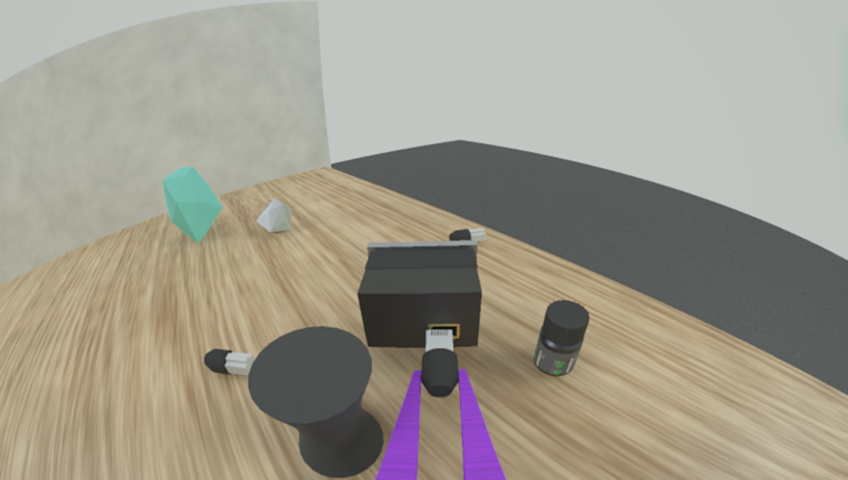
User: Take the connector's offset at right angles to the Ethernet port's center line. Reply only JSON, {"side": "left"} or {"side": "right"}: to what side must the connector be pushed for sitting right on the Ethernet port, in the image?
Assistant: {"side": "right"}
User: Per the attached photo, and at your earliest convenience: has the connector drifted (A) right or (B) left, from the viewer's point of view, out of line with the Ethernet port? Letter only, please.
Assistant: B
